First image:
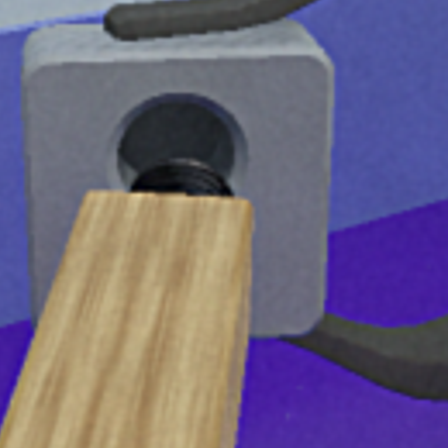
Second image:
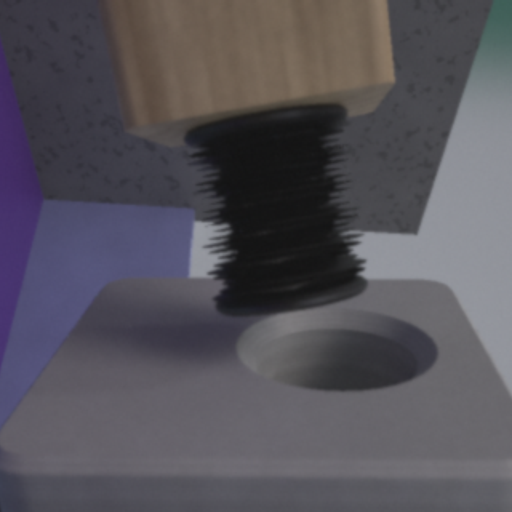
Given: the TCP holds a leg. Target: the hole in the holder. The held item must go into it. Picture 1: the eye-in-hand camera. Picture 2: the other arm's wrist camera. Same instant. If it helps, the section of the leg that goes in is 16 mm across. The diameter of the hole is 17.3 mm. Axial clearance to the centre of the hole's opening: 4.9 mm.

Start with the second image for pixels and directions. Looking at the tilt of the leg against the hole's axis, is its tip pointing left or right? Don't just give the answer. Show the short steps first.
Tip at (292, 300)
20 mm back along its center line: (258, 81)
If it were straight, that would be at (293, 76)
The difference has a component of 37.8 px left
At about 11.34 px/mm, that's 37.8 / 11.34 = 3.3 mm
Its back end leans asin(3.3 / 20) = 9° that way, so its tip points right
Answer: Right

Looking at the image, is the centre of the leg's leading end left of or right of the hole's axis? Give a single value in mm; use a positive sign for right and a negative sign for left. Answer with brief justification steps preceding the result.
Tip at (292, 300), hole at (336, 344)
Gap along the axis ≈ 4.9 mm
Pushed straight in, it lands at (292, 345)
Its miss has a component of 44.3 px left
Scale that way ≈ 9.63 px/mm
Offset = 44.3 / 9.63 = 4.6 mm
Answer: -4.6

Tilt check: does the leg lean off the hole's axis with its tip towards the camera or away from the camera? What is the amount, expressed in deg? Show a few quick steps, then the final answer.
If it were straight, the leg would be seen about 70° from end-on
It's seen about 82° from end-on
Its back end leans 82 - 70 = 12° away from the camera, so its tip points towards the camera
Answer: 12° towards
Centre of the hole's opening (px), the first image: (177, 161)
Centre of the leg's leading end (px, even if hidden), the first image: (181, 203)
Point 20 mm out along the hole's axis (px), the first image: (191, 211)
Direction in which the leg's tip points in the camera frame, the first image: [0.19, -0.50, 0.85]
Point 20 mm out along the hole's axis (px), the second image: (345, 137)
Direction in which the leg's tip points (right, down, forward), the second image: [0.16, 0.94, 0.32]
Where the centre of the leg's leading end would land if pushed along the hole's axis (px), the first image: (178, 191)
